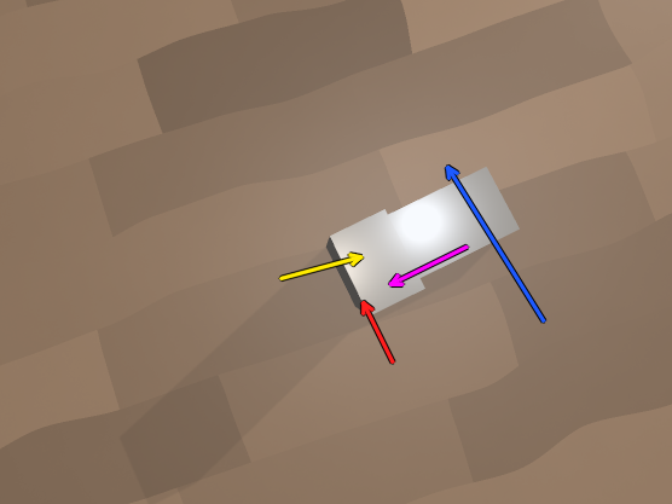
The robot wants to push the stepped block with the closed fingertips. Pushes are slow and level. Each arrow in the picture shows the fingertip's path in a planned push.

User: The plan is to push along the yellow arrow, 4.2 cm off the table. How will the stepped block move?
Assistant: It slides along with almost no turn.
